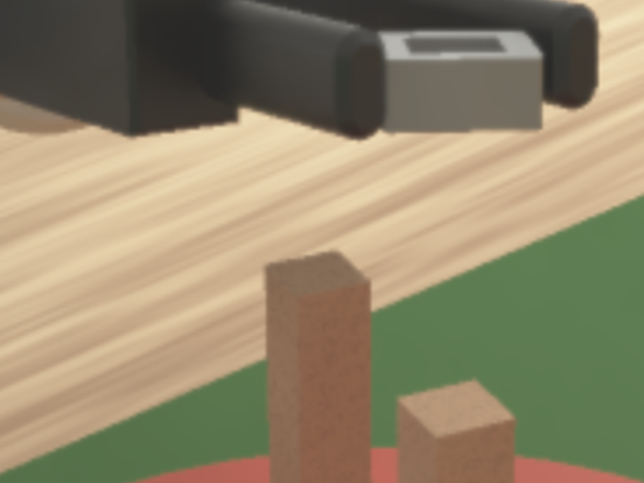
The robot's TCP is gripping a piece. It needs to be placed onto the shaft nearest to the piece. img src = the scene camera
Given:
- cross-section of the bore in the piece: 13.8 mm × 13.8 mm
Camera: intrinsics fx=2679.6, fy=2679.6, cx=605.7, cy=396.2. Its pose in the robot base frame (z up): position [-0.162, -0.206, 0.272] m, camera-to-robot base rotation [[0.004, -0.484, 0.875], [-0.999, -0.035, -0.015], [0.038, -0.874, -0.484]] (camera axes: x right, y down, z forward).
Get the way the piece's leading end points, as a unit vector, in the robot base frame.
[-0.21, -0.03, -0.98]
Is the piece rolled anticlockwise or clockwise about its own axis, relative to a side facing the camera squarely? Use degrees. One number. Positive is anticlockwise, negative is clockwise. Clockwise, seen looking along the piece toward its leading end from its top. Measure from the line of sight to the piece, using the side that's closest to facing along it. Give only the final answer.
6
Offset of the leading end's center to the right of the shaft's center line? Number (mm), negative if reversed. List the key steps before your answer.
Leading end at (454, 117), shaft at (456, 408)
Gap along the axis ≈ 45.3 mm
Pushed straight on, it lands at (451, 390)
Its miss has a component of 4.9 px to the left
Scale that way ≈ 6.58 px/mm
Offset = 4.9 / 6.58 = 0.7 mm
Answer: -0.7
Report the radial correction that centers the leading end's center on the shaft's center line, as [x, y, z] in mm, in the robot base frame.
[-5.4, -1.0, 0.0]
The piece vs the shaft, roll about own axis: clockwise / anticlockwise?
Clockwise
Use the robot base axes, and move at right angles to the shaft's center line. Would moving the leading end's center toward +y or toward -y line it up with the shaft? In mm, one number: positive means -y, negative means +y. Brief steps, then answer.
Move to the right ≈ 0.7 mm, along [0.05, -1.00, 0.00]
Move further from the camera ≈ -5.4 mm, along [1.00, 0.05, 0.00]
y: 0.7 × -1.0 + -5.4 × 0.05 = -1.0 mm
Answer: 1.0
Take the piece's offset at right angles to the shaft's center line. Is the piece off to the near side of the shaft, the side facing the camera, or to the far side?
far
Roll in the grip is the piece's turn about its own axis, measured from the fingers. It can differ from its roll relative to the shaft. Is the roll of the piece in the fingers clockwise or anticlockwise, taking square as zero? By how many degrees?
30 degrees clockwise
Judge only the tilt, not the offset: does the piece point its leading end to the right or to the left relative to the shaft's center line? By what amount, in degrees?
1 degree right
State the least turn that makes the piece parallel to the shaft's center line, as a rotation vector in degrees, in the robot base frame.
[2, -12, 0]
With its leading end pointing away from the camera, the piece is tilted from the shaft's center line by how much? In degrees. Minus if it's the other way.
-12
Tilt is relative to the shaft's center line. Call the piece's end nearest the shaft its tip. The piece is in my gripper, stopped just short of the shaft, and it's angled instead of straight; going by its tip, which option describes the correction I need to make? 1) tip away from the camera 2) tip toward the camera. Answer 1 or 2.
1
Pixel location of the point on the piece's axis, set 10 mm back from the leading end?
(454, 48)
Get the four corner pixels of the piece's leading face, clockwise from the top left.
(369, 103), (522, 100), (543, 130), (381, 134)
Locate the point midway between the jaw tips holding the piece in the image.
(479, 72)
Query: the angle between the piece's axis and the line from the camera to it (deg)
79
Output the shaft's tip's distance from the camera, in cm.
40.6 cm
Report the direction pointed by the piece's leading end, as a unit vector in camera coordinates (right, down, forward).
[-0.01, 0.96, 0.29]
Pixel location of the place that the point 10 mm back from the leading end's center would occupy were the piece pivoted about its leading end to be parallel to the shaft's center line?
(455, 52)
